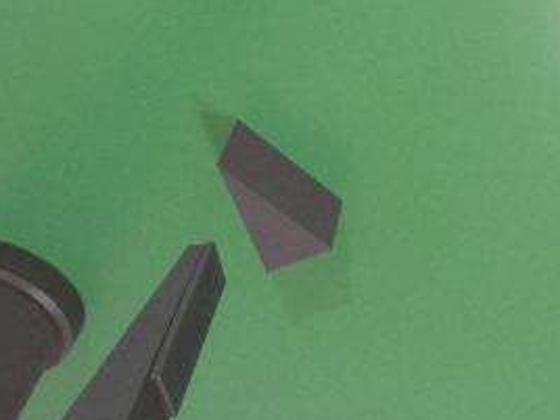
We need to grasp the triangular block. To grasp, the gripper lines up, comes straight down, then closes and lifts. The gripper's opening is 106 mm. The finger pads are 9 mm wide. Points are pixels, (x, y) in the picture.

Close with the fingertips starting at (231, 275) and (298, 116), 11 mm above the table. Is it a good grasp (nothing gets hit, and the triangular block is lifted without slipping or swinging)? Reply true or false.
true
